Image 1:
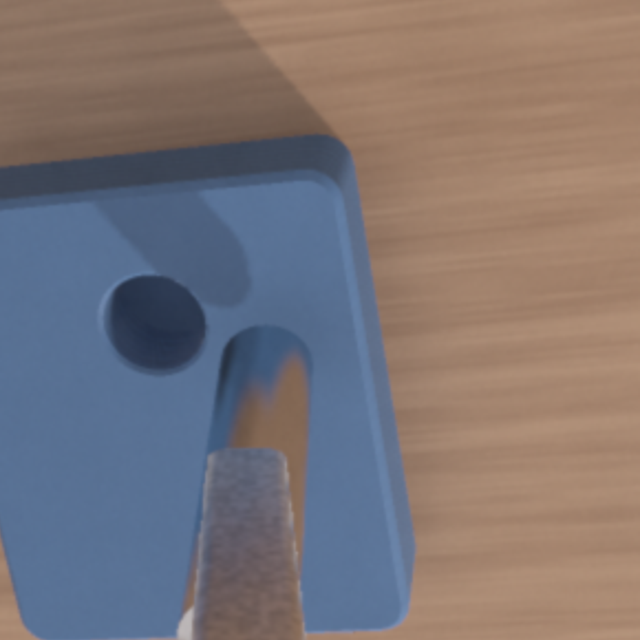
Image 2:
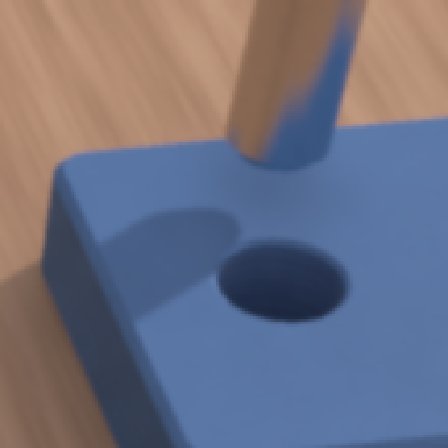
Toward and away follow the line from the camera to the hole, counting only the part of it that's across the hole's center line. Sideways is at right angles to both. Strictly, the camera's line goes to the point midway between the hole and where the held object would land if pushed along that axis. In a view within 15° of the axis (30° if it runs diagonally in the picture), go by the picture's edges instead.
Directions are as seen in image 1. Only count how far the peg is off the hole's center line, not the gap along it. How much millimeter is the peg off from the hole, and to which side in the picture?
11.8 mm to the right

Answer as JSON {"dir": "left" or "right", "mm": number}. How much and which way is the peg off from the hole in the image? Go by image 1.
{"dir": "right", "mm": 11.8}

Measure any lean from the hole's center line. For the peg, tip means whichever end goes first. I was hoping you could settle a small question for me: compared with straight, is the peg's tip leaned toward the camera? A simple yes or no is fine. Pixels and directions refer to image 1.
Yes

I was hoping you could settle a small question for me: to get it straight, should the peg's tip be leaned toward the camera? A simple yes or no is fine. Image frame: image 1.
No

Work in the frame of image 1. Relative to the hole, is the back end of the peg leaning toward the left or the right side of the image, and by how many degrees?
Toward the right side, 7 degrees

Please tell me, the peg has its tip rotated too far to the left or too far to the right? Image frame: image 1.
Too far to the left.

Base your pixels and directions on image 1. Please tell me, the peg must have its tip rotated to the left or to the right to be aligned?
To the right.
